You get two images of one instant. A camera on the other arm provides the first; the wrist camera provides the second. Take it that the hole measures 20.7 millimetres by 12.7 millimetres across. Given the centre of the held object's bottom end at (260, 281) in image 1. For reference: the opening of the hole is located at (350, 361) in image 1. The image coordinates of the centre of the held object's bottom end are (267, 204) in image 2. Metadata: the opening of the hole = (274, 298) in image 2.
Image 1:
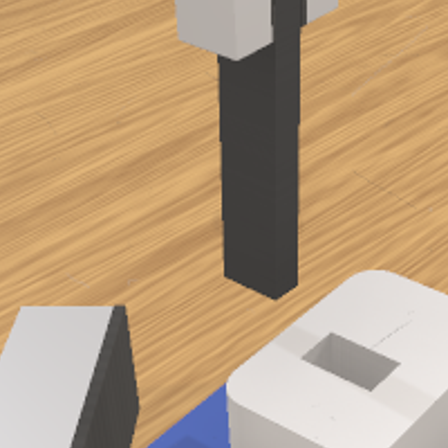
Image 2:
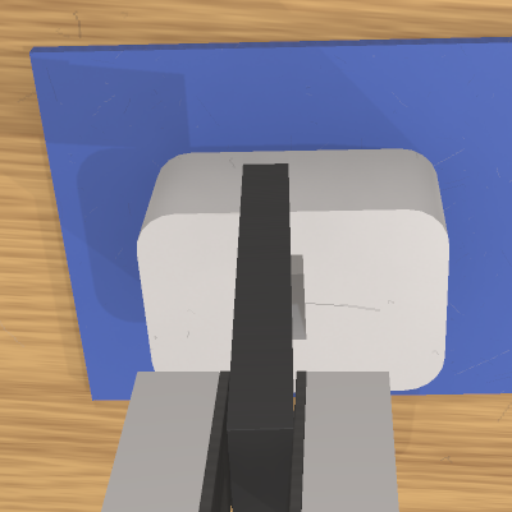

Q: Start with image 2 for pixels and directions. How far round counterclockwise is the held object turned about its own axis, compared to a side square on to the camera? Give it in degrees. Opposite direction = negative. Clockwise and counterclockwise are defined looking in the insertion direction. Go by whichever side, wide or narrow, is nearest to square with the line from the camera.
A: 3

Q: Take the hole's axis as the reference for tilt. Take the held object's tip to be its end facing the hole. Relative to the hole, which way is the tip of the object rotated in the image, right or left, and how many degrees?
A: Left, 2 degrees

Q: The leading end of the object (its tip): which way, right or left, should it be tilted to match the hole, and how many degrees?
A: Right, 2°

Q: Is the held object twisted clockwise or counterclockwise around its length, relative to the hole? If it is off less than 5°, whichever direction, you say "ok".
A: ok

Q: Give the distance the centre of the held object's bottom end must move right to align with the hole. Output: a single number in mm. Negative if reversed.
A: 3.3

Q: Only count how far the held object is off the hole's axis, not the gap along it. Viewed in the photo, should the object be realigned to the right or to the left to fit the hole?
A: Right

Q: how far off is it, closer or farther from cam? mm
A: closer, 27.3 mm

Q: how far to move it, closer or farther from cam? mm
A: farther, 27.3 mm
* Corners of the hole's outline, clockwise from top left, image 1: (299, 358), (331, 332), (401, 363), (370, 391)
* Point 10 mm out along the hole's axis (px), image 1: (350, 327)
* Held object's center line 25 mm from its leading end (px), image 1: (259, 192)
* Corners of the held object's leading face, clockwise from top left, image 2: (242, 164), (288, 163), (290, 242), (246, 243)
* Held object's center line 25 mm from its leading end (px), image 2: (266, 269)
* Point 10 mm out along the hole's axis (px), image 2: (272, 323)
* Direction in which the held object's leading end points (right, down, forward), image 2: [-0.04, -0.57, 0.82]
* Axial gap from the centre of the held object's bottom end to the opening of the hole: 11.4 mm
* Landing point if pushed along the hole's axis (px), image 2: (270, 178)
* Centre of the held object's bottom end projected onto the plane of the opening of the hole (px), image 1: (262, 318)
